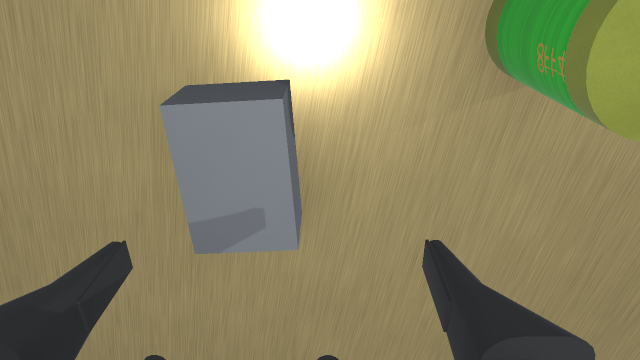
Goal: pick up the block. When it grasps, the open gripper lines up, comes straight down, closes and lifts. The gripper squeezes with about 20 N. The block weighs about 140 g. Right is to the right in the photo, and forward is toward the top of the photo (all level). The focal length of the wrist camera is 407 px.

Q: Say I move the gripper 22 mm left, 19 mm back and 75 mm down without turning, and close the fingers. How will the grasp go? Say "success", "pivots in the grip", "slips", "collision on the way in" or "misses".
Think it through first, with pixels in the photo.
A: Open fingertips: [158, 194] and [345, 193]
Their height above the table: 23 mm
Way in: clear.
The fingers overlap it by 14 mm from their tips.
Width at the pads: 53 mm
Once gripped, the pads press on it head-on.
Weight: about 140 g
Center of mass: [241, 167], 13 mm horizontally from the middle of where it's gripped
The pads can hold that.
Answer: success

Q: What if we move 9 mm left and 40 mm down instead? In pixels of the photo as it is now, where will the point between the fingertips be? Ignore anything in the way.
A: [264, 194]

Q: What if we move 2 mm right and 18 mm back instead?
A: [284, 295]
